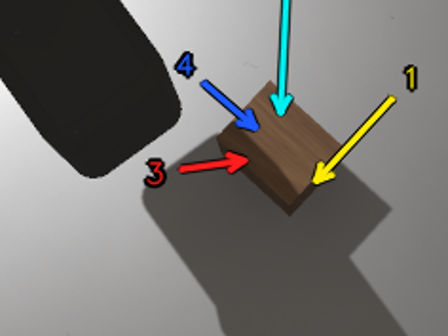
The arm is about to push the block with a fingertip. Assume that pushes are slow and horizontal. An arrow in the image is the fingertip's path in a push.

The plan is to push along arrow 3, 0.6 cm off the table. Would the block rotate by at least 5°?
Yes
